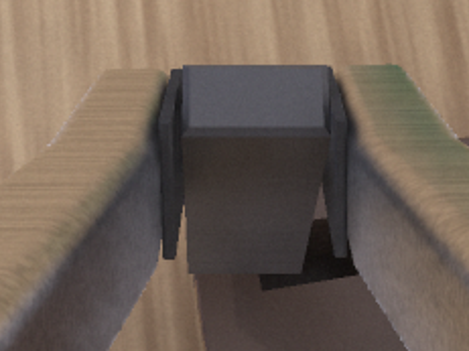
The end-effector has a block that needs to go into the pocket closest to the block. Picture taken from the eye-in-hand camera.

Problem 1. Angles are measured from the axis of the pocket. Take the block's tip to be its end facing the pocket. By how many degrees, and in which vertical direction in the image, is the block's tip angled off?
5° down

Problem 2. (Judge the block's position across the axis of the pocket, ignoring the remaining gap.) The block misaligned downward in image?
Yes

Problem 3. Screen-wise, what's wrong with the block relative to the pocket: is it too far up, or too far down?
It's too far down on the screen.

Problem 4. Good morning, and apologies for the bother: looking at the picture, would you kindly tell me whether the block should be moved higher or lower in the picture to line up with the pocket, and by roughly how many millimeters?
Higher, by 0.9 mm

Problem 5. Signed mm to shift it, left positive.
-9.8 mm

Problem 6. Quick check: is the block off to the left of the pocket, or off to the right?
It's off to the left.

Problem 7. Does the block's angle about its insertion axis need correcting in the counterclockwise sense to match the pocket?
Yes.

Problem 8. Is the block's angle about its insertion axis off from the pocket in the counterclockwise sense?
No.
